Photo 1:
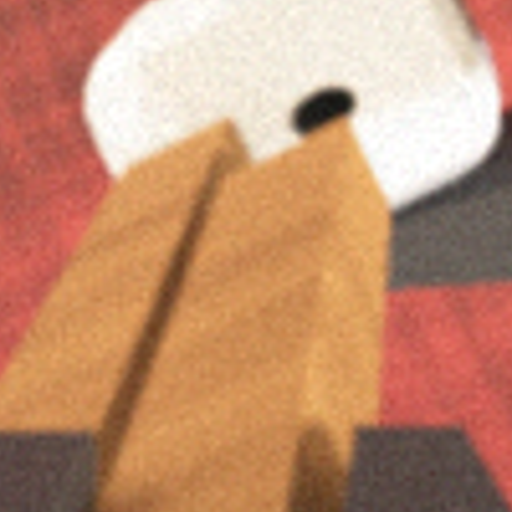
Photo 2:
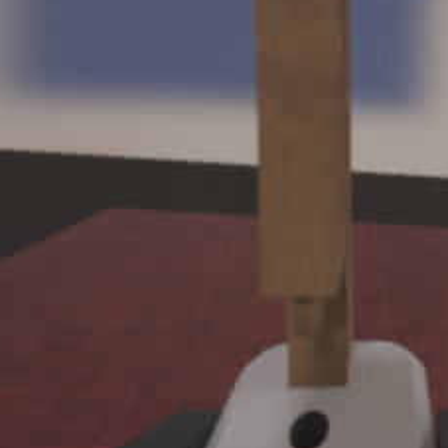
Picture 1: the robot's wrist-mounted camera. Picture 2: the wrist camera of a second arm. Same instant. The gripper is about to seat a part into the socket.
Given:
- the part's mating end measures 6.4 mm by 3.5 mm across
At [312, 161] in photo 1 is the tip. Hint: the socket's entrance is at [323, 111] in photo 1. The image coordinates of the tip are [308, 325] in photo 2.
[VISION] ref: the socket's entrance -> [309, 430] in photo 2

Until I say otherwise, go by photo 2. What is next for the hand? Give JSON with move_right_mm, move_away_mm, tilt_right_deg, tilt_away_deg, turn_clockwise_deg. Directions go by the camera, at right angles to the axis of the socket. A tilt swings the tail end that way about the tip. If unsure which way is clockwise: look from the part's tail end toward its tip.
{"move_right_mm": 0.0, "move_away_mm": 0.0, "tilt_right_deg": 0, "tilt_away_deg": 0, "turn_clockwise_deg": 0}

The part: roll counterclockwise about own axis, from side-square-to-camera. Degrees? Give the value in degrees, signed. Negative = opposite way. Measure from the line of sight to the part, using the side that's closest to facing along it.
-8.4
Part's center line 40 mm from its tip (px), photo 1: [262, 396]
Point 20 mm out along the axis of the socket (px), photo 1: [306, 187]
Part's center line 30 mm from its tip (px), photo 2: [304, 83]
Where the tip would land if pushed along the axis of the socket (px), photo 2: [309, 430]
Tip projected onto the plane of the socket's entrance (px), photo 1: [323, 111]

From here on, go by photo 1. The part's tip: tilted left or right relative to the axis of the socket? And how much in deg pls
Left, 0.1°
